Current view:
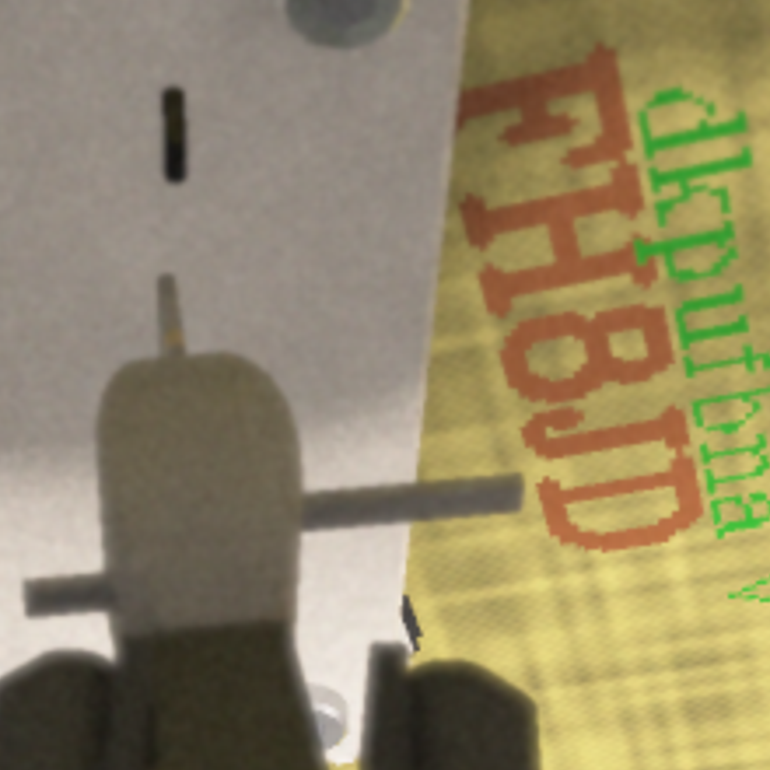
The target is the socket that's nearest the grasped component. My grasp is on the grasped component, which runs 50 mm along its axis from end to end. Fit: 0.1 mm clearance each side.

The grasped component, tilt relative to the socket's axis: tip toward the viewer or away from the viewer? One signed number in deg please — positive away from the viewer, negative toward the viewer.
+1
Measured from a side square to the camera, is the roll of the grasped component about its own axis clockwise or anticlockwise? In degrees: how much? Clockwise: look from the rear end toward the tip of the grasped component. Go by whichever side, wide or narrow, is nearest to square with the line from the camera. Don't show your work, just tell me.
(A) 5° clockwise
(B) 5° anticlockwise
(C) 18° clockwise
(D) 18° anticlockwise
A
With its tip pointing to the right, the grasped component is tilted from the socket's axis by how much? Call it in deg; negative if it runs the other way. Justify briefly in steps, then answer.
Tip at (166, 315)
20 mm back along its center line: (216, 650)
If it were straight, that would be at (142, 655)
The difference has a component of 72.9 px to the right
At about 24.52 px/mm, that's 72.9 / 24.52 = 3.0 mm
Its rear end leans asin(3.0 / 20) = 9° that way, so its tip points to the left
Final answer: -9
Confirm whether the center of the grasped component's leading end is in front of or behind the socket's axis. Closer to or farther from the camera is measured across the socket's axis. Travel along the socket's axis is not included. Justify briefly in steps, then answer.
Tip at (166, 315), socket at (174, 136)
Gap along the axis ≈ 6.8 mm
Pushed straight in, it lands at (173, 218)
Its miss has a component of 81.6 px away from the viewer
Scale that way ≈ 16.54 px/mm
Offset = 81.6 / 16.54 = 4.9 mm
Final answer: behind
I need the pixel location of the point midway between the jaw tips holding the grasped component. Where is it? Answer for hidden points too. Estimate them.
(259, 700)
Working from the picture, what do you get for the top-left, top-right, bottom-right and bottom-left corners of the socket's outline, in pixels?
(161, 86), (185, 86), (187, 183), (163, 183)
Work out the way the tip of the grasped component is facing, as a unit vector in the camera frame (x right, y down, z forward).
[-0.08, -0.78, 0.62]
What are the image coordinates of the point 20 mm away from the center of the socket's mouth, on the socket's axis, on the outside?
(151, 451)
